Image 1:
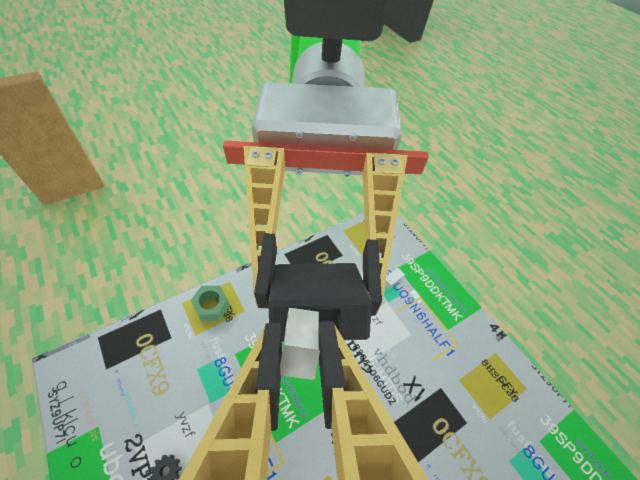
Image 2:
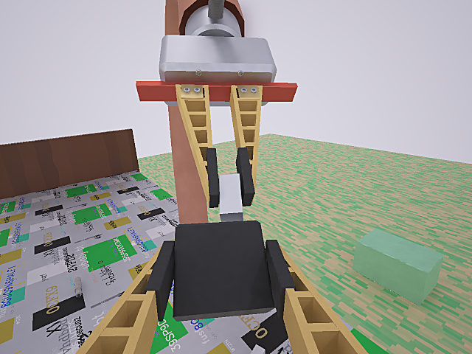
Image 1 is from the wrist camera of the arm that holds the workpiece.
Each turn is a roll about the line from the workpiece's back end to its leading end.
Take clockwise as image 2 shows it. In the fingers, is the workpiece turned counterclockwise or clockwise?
Counterclockwise

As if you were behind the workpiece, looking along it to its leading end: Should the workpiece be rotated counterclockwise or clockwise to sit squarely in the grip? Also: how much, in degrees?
9° counterclockwise

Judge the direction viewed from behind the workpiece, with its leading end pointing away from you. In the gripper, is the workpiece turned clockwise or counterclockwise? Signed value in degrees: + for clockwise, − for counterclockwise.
9

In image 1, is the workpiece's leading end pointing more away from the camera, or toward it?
Away
